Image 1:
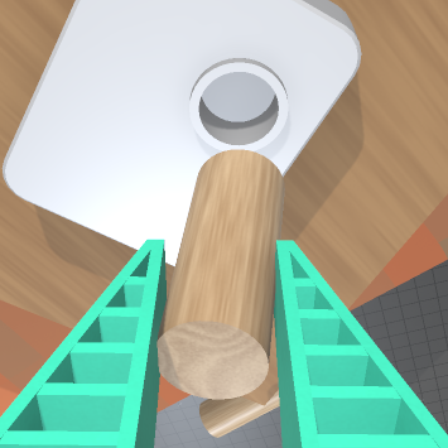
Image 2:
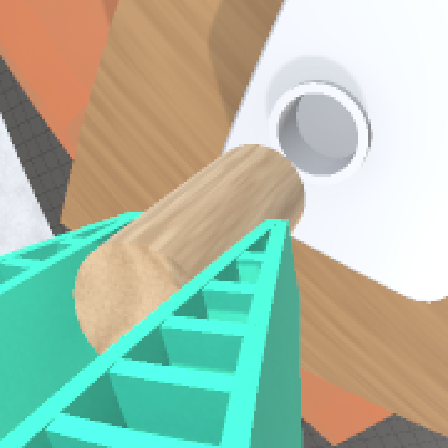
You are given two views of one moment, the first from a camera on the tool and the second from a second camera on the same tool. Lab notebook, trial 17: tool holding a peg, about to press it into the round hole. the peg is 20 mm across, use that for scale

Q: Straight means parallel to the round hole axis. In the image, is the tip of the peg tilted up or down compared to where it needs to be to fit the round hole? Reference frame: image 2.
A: down
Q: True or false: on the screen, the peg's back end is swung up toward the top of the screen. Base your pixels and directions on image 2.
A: True
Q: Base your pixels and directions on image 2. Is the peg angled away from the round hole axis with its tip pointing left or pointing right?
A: Left
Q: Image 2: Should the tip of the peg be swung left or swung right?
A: It should be swung right.
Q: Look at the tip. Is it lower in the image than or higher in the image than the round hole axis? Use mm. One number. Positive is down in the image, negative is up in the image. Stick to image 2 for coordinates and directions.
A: 0
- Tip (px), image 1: [240, 187]
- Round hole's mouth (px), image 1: [238, 109]
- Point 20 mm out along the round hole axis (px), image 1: [239, 144]
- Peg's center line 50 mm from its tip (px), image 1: [212, 351]
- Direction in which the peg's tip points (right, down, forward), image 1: [0.12, -0.64, 0.76]
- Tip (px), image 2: [255, 194]
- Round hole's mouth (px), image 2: [317, 135]
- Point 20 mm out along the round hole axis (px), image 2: [290, 160]
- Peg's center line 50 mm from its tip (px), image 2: [148, 309]
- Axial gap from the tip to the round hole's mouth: 40 mm
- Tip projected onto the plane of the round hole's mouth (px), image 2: [318, 135]
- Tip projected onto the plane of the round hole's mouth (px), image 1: [238, 109]
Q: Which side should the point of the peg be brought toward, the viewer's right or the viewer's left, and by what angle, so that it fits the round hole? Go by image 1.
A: The viewer's left, 7°
